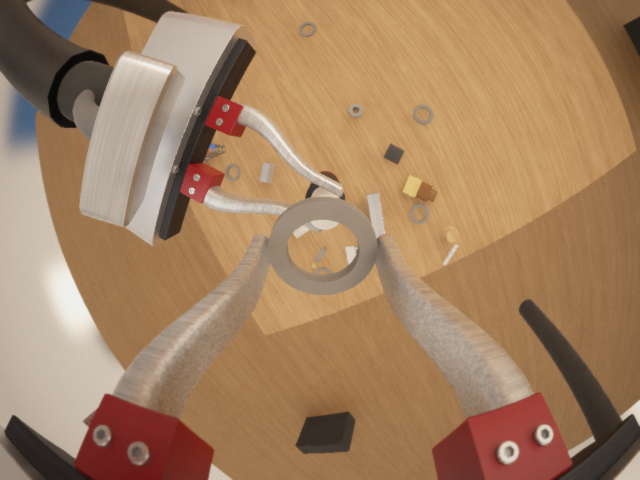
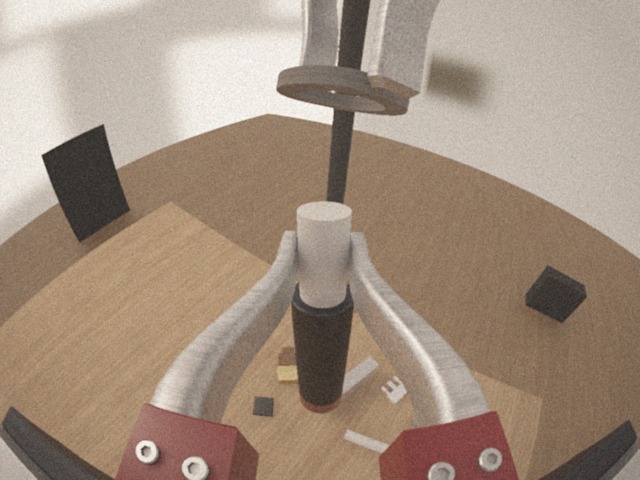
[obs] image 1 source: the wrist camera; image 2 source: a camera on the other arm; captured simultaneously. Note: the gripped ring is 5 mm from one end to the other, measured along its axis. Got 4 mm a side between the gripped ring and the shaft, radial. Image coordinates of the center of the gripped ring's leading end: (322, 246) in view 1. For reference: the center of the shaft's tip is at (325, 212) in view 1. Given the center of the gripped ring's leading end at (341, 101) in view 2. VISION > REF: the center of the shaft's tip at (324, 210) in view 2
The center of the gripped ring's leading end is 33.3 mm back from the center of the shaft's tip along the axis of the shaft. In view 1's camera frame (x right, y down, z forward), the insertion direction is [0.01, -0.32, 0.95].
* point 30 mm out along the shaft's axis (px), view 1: (325, 231)
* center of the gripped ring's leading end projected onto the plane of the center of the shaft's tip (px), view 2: (338, 208)
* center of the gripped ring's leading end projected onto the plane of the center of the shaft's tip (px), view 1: (323, 221)

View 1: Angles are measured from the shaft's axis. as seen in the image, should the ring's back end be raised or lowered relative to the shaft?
it should be raised.

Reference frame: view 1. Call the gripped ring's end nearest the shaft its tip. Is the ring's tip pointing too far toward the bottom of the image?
No

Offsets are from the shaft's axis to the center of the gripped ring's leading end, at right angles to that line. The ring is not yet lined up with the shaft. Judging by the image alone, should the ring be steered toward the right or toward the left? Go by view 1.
Toward the right

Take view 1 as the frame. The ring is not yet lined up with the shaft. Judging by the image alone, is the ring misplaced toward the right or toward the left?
Toward the left

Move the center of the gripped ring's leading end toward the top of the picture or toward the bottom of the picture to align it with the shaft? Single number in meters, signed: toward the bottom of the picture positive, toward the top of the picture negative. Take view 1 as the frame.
-0.0045

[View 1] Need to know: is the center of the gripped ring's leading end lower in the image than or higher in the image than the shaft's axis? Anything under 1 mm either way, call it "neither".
lower
